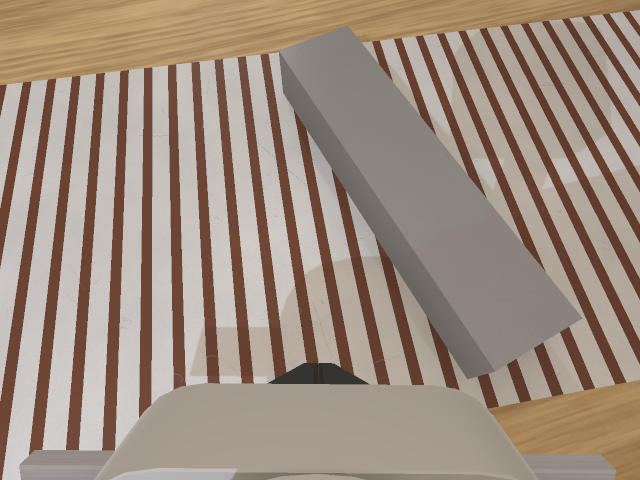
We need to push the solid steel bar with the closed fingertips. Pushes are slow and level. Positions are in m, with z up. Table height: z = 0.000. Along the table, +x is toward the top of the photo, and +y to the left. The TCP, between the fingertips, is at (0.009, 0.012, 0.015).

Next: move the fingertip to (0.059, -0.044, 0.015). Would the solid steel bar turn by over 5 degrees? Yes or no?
Yes
